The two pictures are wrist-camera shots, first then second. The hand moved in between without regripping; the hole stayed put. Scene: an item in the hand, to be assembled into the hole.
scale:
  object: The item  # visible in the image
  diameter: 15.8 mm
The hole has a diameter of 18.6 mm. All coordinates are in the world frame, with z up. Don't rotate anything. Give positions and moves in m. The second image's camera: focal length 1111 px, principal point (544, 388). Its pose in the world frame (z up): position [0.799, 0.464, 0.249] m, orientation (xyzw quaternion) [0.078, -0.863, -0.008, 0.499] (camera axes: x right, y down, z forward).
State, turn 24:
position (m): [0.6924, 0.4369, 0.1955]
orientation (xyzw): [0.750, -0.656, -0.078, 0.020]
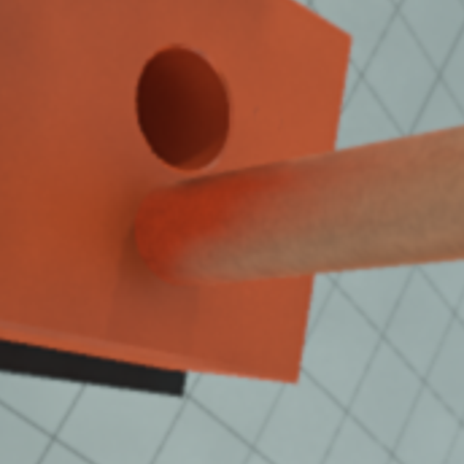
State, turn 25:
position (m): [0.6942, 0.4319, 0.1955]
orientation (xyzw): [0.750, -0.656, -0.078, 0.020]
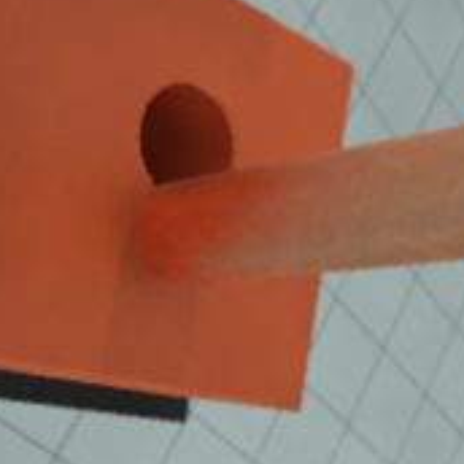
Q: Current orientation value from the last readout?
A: [0.750, -0.656, -0.078, 0.020]
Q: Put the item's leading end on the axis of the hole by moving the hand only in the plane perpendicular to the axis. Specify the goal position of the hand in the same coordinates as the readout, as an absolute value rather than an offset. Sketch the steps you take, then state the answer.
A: Now at [0.6942, 0.4319, 0.1955]
Move by [-0.0017, -0.0147, 0.0000]
x: 0.6942 - 0.0017 = 0.6925
y: 0.4319 - 0.0147 = 0.4172
z: 0.1955 + 0.0000 = 0.1955
=> [0.6925, 0.4172, 0.1955]
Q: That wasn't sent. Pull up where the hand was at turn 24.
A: [0.6924, 0.4369, 0.1955]
